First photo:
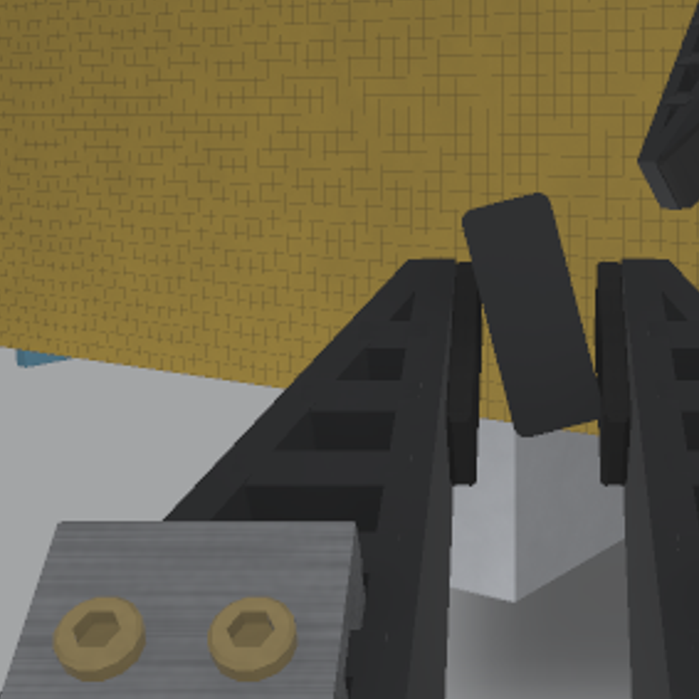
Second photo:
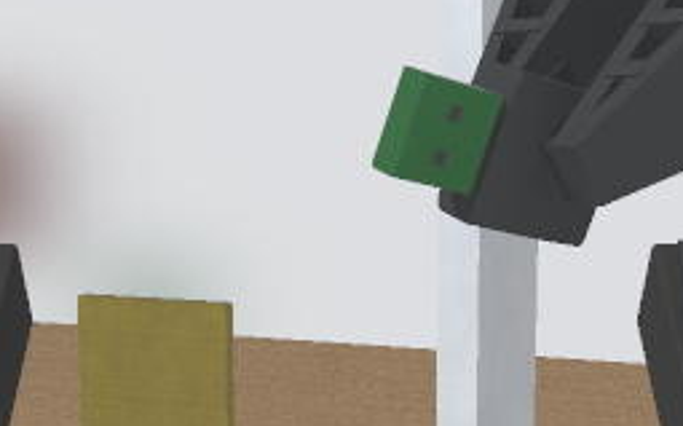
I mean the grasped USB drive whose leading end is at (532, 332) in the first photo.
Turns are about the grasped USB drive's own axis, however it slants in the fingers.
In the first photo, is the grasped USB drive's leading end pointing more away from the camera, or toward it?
Away
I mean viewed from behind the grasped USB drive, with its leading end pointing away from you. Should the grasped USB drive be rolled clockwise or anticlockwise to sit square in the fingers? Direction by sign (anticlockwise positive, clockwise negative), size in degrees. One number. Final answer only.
-14
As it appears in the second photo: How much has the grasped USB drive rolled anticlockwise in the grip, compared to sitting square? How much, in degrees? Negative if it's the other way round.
-14
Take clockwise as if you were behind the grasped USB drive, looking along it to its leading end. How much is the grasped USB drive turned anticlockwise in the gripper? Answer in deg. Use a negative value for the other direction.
+14
